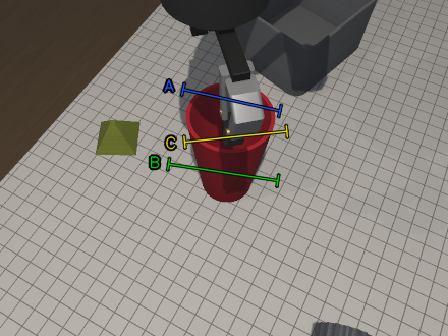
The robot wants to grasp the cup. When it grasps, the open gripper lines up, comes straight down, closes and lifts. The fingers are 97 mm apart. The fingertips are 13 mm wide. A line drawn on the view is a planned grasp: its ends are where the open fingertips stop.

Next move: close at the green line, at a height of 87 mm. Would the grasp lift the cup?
No.
